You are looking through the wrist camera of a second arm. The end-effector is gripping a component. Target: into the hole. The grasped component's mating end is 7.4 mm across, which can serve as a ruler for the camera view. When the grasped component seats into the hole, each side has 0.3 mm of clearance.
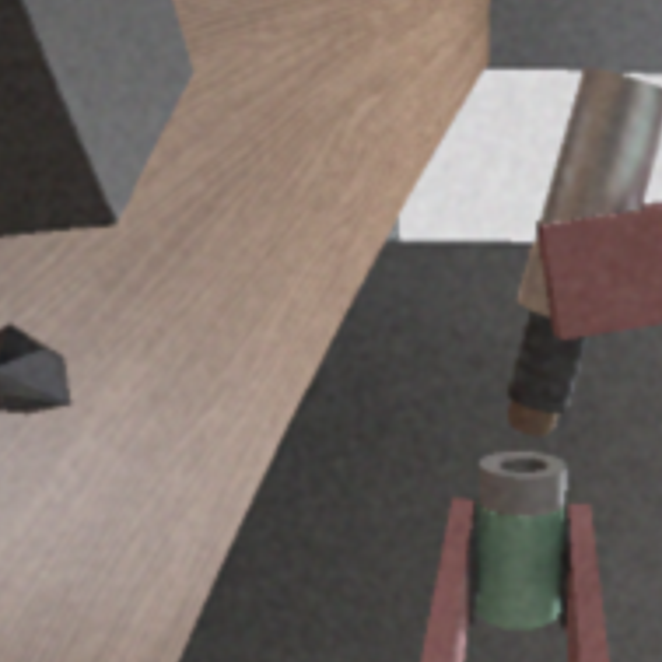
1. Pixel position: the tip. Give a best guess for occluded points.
(528, 428)
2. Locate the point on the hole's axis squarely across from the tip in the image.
(525, 413)
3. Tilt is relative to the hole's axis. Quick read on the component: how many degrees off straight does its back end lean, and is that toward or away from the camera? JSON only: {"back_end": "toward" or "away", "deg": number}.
{"back_end": "toward", "deg": 3.2}
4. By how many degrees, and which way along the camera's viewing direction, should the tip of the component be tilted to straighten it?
3.2° toward the camera
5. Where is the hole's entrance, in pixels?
(523, 464)
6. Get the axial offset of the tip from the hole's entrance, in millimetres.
9 mm
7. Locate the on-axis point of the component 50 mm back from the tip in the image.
(622, 107)
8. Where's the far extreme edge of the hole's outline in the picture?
(523, 457)
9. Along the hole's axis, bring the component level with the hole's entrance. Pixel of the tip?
(526, 482)
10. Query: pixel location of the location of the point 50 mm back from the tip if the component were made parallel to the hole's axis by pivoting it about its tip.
(543, 96)
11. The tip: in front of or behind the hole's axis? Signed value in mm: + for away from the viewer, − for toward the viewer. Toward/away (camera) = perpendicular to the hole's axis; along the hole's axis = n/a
-9
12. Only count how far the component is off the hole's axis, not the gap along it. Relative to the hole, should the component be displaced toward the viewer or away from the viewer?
Away from the viewer
